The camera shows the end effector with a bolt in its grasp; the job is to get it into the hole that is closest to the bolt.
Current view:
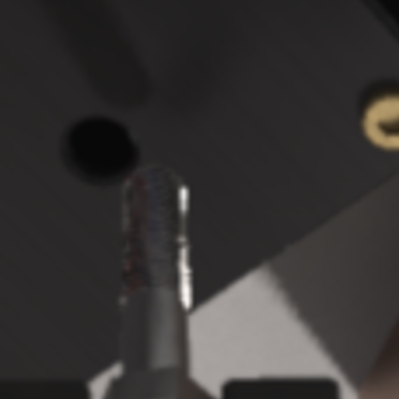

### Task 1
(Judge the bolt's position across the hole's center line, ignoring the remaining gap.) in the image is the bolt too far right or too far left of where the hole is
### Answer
too far right
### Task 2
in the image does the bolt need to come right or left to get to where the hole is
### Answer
left
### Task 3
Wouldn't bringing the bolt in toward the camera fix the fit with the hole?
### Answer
No
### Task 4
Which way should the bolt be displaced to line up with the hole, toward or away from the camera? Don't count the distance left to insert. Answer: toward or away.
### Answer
away
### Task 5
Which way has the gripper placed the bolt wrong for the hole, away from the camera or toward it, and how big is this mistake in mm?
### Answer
Toward the camera, 3.2 mm.
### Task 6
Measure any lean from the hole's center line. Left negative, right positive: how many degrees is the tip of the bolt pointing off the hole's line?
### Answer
-9°
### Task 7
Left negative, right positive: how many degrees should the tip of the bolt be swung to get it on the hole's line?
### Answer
9°
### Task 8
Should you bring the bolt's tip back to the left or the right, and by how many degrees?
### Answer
The right, 9°
